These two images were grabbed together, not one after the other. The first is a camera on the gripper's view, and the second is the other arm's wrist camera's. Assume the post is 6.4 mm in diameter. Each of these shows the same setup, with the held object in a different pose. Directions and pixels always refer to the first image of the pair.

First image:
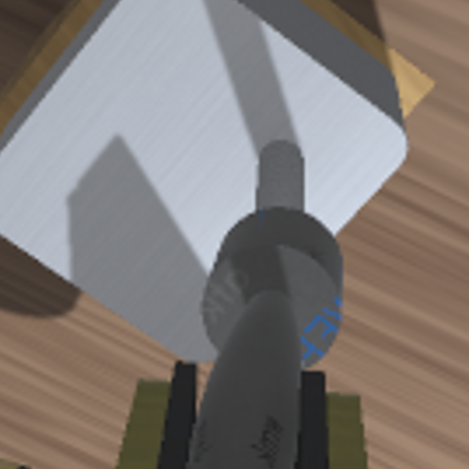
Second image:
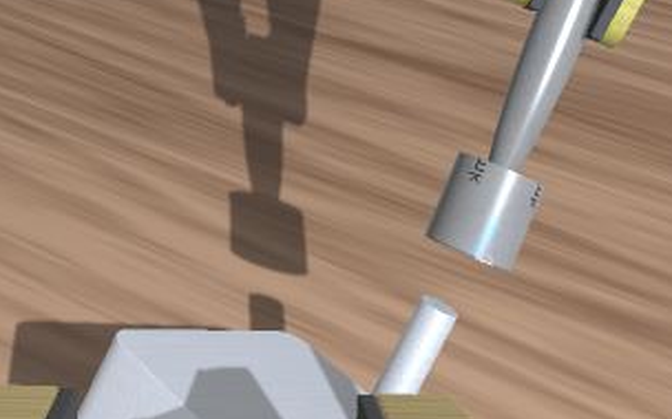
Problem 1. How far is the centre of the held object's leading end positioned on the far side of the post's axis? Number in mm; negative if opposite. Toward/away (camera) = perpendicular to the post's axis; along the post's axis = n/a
-2.1
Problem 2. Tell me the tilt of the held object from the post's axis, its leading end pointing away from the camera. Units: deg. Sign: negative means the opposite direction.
11
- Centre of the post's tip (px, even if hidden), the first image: (278, 245)
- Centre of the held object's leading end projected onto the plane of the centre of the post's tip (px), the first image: (281, 230)
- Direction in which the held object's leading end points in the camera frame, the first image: [0.10, -0.22, 0.97]

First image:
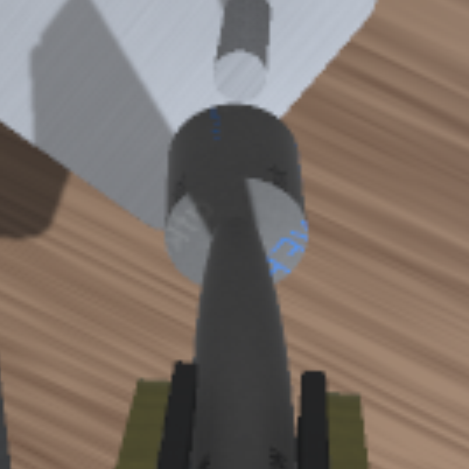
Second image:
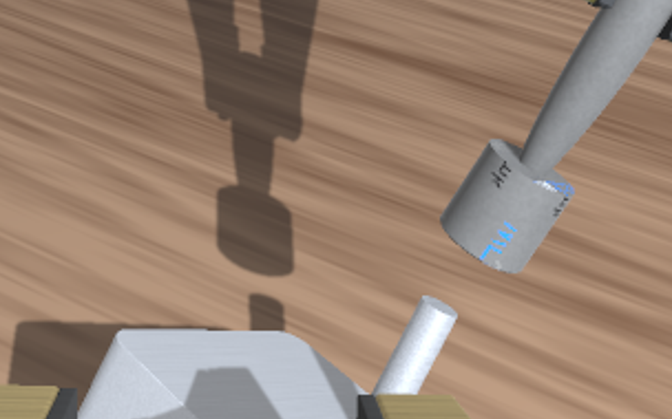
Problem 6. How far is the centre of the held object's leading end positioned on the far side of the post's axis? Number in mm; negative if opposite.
5.0
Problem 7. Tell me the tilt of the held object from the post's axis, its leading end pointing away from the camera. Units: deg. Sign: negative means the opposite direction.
-8
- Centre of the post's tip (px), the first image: (239, 76)
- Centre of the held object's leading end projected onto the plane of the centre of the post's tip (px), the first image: (238, 115)
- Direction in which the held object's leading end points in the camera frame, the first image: [-0.01, -0.53, 0.85]

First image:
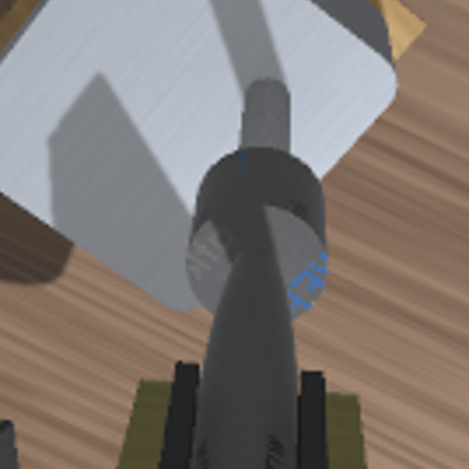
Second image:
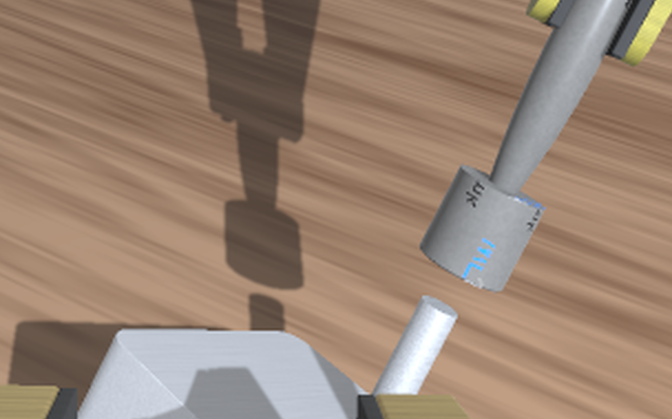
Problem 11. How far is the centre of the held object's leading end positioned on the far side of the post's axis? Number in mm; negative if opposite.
0.0
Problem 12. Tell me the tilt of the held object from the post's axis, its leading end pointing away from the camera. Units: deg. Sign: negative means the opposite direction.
0
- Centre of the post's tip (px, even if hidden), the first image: (262, 178)
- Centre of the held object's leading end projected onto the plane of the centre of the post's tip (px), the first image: (262, 178)
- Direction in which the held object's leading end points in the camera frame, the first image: [0.05, -0.40, 0.92]

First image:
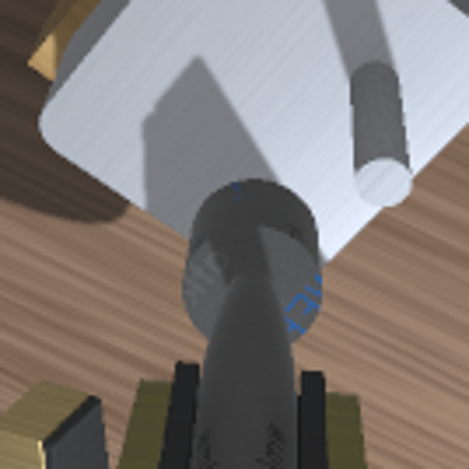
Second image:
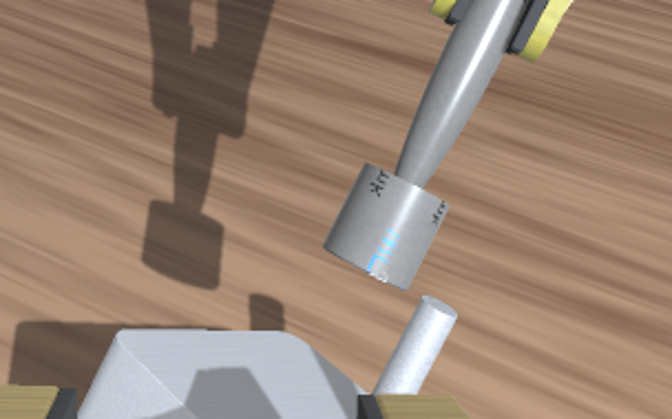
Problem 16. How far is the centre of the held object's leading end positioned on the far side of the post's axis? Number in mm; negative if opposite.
6.4
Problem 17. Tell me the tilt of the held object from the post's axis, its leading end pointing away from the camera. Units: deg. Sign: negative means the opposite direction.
12
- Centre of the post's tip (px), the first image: (383, 183)
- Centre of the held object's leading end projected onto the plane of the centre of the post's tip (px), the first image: (255, 230)
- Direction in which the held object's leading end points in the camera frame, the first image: [0.04, -0.30, 0.95]

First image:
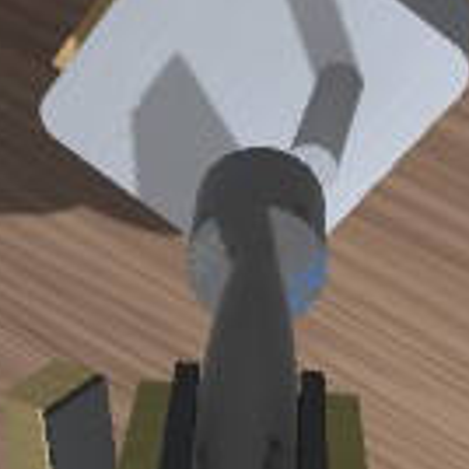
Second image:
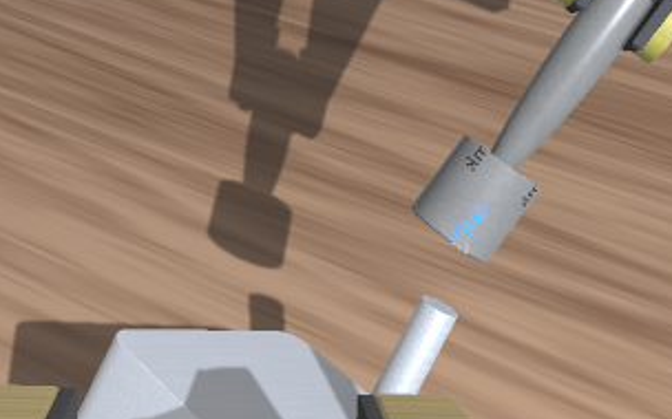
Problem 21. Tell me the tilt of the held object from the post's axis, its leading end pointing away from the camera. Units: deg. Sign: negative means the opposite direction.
6
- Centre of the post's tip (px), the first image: (311, 168)
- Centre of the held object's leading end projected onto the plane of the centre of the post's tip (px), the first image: (277, 160)
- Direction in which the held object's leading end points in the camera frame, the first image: [0.05, -0.40, 0.92]

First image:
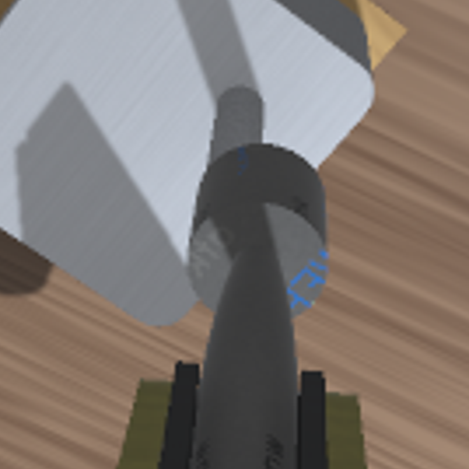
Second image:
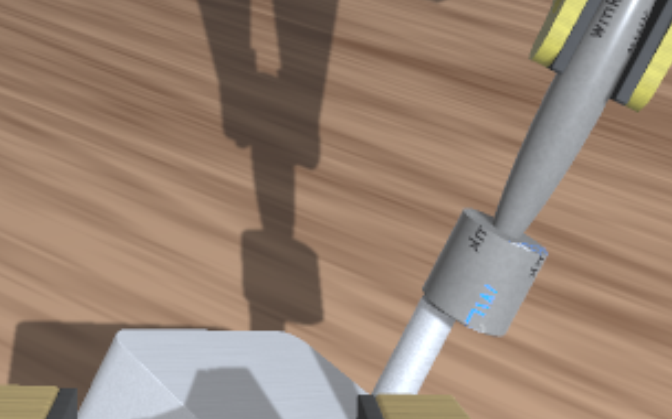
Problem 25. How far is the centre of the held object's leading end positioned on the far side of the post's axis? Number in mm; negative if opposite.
0.4
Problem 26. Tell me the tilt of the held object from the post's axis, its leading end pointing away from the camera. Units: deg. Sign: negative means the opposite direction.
-1
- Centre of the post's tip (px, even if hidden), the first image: (231, 191)
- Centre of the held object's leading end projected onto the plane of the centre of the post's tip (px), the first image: (261, 197)
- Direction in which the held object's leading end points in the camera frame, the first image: [0.06, -0.41, 0.91]
